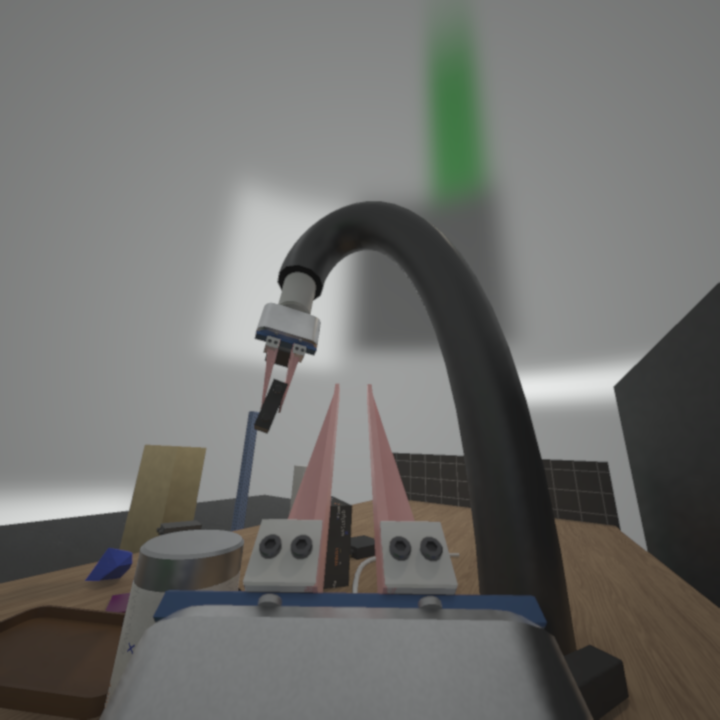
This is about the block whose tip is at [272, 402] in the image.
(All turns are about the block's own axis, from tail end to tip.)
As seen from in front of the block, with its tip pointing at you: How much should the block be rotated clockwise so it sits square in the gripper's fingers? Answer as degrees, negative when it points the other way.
-8
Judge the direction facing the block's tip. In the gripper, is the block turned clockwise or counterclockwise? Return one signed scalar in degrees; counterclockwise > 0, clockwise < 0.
-8
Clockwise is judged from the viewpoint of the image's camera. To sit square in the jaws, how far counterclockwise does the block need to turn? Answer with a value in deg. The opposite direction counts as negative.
+8
